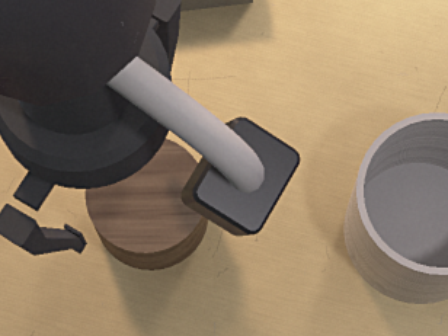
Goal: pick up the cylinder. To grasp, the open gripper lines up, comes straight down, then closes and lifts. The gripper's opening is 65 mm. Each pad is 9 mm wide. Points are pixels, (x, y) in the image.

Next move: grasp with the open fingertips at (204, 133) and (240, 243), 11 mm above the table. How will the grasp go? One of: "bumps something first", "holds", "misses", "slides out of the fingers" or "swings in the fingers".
misses
